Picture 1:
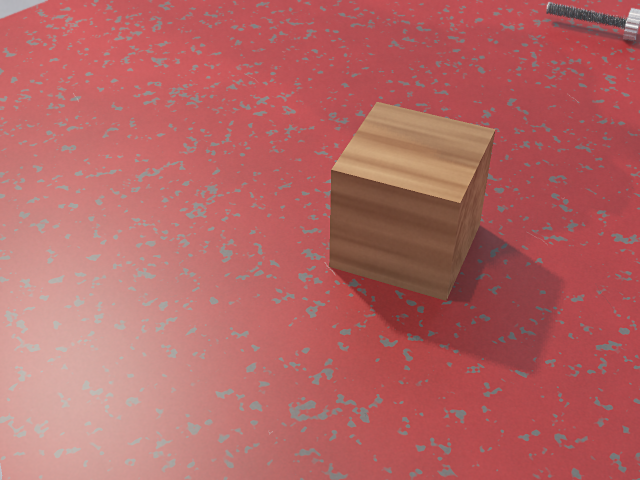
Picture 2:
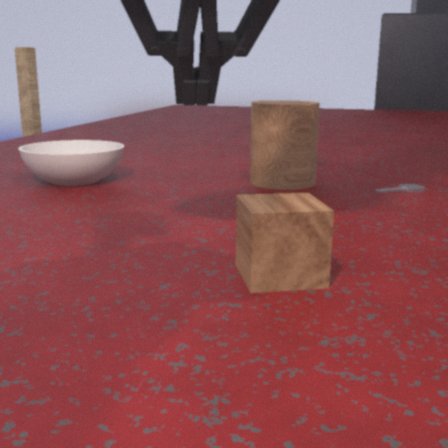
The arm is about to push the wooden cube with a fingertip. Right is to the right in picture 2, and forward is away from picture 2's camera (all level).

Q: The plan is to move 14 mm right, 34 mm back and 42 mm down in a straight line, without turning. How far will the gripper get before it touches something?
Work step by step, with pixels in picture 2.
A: Path of the gripper's tip: (194, 97) to (218, 182)
Height above the table: 94 mm to 53 mm
Nothing is in the way.
Answer: All the way
